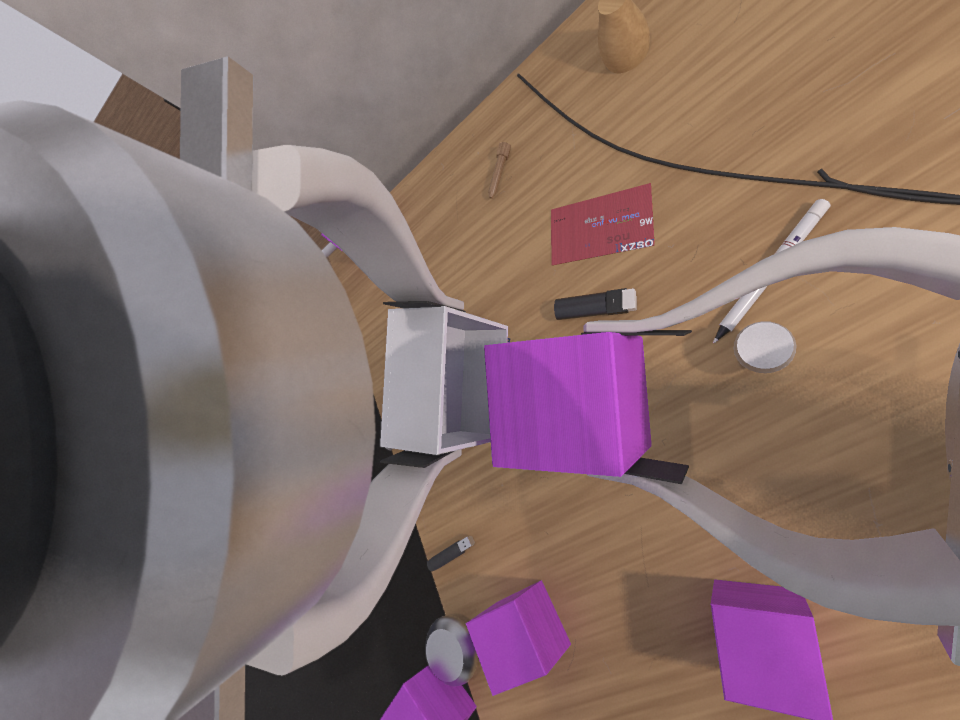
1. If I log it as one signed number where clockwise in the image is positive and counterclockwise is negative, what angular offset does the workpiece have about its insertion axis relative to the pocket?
-5°
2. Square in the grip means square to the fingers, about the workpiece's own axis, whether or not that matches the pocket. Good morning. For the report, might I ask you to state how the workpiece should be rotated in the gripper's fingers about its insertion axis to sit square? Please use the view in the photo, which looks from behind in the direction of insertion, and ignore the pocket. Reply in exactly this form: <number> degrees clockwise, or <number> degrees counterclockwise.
6 degrees counterclockwise
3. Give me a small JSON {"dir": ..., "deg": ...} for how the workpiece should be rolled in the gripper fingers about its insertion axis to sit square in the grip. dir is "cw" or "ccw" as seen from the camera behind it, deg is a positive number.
{"dir": "ccw", "deg": 6}
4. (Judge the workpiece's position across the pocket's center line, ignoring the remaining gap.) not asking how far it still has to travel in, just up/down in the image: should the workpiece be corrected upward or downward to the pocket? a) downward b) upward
b
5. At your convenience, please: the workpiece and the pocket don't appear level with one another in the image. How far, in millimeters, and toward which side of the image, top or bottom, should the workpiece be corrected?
Toward the top, 7 mm
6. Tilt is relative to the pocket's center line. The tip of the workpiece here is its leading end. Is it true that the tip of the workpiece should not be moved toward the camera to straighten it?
No
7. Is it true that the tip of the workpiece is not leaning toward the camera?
Yes
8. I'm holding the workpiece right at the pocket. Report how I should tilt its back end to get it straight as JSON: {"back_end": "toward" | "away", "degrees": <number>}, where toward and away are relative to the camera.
{"back_end": "away", "degrees": 4}
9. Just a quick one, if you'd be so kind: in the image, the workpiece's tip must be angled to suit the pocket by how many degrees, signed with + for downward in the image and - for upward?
-4°
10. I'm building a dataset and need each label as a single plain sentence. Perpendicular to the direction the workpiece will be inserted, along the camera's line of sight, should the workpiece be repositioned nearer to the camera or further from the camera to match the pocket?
It should be repositioned nearer to the camera.
